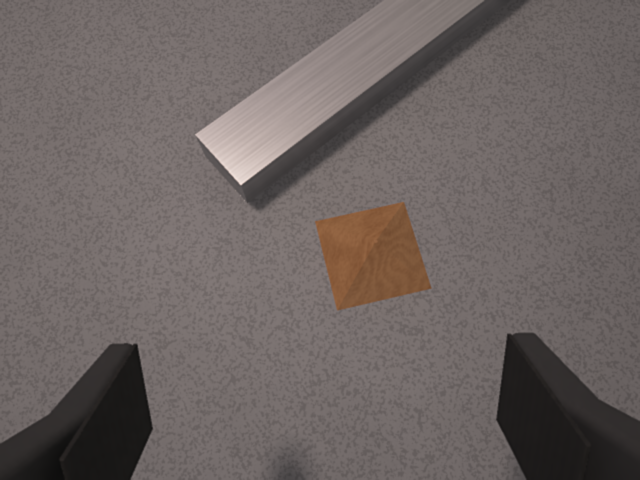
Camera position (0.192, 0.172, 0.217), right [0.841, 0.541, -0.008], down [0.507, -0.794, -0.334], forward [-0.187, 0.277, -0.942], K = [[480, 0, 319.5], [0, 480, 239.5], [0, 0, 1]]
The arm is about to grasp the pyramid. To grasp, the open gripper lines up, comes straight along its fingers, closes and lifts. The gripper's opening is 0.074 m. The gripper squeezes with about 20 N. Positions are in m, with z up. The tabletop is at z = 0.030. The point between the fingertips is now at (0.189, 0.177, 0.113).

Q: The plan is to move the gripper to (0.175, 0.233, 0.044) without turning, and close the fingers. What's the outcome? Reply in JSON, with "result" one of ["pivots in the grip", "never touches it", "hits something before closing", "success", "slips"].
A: {"result": "slips"}

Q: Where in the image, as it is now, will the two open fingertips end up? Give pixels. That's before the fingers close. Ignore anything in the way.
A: (274, 243) and (468, 238)

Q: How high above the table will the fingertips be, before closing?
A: 0.014 m

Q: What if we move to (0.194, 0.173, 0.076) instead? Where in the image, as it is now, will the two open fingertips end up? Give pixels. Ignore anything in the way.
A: (197, 413) and (464, 406)

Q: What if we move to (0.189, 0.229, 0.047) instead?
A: (300, 269) and (501, 264)

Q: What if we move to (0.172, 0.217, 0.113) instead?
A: (197, 196) and (508, 188)

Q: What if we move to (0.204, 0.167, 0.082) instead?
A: (205, 457) and (494, 450)
